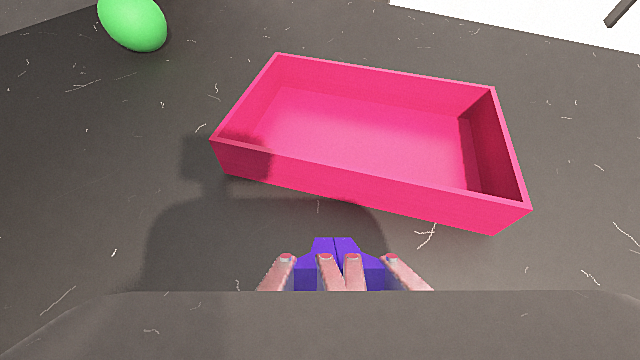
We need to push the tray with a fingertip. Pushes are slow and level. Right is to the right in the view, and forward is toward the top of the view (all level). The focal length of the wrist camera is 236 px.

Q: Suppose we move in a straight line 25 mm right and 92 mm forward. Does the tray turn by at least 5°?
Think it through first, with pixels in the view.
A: The push goes from (332, 256) to (362, 130).
In the view, it goes mostly up.
The center of mass is at (363, 134). Projected to the push's height, it's at (368, 115).
The push's line passes through the center of mass.
Pushing up, through the center of mass, slides it with almost no turn.
Answer: No

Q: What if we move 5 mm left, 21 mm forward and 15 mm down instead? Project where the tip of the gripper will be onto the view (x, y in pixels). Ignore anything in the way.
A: (322, 229)

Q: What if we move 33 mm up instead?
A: (338, 228)

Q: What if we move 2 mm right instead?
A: (337, 256)

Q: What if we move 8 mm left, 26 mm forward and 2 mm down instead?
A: (316, 212)

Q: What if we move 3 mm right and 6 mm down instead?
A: (337, 259)

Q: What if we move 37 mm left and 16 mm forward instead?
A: (263, 225)

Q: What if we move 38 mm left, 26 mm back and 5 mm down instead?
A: (248, 316)

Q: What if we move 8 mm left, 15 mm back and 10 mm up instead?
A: (316, 284)
